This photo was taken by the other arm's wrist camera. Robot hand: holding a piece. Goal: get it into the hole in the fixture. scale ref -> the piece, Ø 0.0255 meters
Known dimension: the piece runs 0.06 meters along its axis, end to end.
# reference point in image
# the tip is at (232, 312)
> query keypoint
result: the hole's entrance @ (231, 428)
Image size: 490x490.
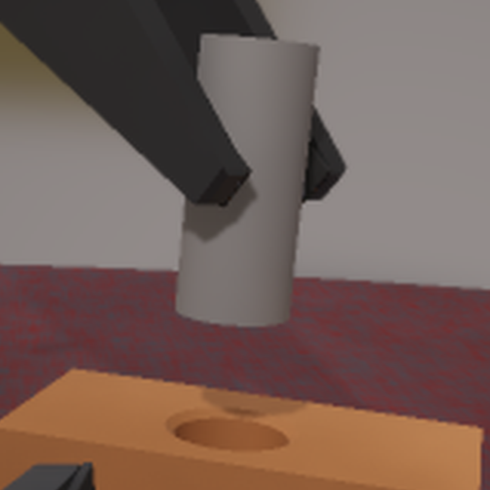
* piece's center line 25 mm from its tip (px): (243, 201)
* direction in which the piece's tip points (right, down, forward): [-0.12, 0.94, 0.33]
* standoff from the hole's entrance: 27.1 mm
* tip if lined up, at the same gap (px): (242, 313)
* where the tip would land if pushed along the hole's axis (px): (222, 427)
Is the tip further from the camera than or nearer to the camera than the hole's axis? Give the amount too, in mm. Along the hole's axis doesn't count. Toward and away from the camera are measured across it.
Can't tell exactly from this view: probably between 4.0 mm nearer and 6.0 mm further. I'd look again from closer, or from another side.
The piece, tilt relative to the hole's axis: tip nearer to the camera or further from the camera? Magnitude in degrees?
0°
